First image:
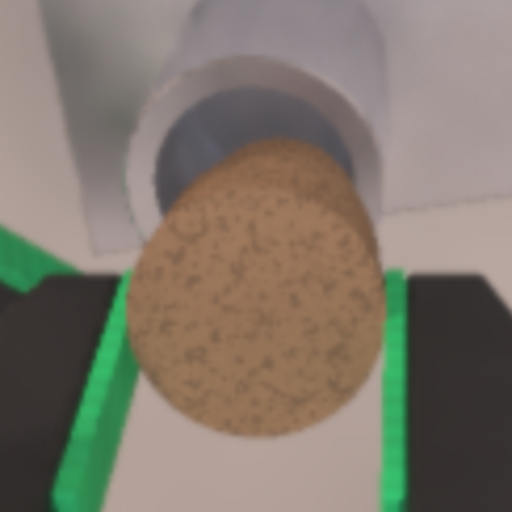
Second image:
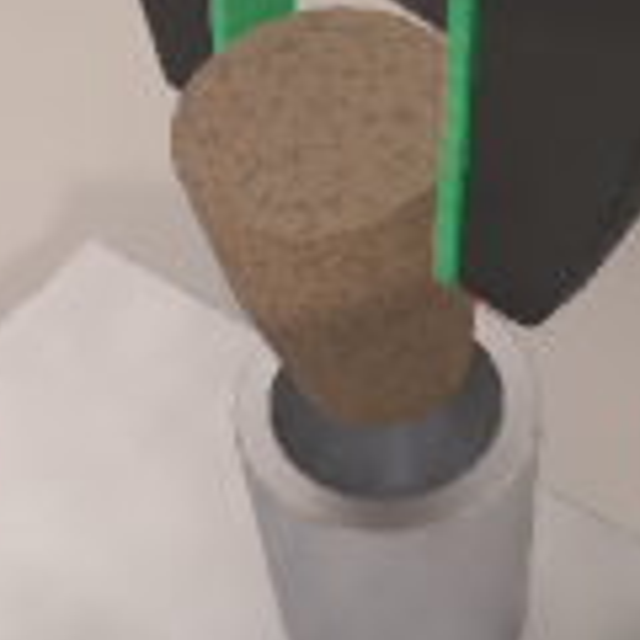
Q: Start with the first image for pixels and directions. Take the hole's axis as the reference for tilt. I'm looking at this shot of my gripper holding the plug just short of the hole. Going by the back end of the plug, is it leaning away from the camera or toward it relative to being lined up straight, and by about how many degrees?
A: Toward the camera, 7°
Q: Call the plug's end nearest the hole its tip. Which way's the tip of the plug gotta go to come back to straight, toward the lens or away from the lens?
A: Toward
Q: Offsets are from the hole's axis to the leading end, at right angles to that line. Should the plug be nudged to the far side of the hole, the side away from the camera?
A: No
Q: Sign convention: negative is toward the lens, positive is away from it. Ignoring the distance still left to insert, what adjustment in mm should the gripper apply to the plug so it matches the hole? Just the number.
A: -2
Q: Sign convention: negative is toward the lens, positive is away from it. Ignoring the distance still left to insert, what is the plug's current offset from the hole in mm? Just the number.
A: 2
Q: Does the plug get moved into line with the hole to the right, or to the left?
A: left
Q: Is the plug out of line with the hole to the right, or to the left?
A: right
